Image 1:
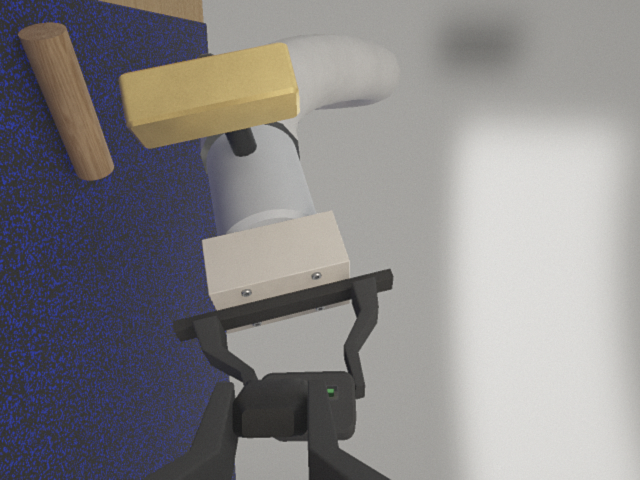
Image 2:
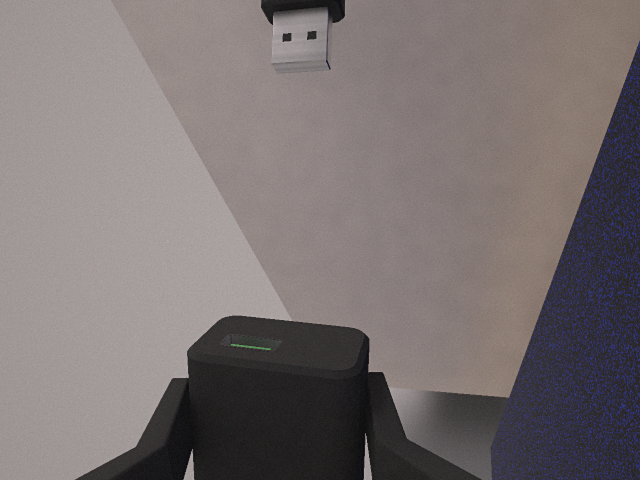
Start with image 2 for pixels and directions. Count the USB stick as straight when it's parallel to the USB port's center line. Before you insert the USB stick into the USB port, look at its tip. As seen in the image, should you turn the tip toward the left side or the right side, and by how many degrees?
The right side, 3.0 degrees

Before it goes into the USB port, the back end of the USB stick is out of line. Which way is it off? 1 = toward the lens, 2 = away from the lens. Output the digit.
2

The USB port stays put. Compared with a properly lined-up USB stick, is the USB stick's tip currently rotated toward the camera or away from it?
The tip is rotated 21.0° toward the camera.

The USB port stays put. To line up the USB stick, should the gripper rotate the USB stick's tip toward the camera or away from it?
Rotate the tip 21.0° away from the camera.

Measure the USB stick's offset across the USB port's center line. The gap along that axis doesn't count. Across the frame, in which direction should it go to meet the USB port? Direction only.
left

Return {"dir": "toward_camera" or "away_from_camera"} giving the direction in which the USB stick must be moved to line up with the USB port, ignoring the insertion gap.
{"dir": "toward_camera"}

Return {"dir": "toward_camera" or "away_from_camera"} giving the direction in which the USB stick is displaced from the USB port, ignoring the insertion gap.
{"dir": "away_from_camera"}
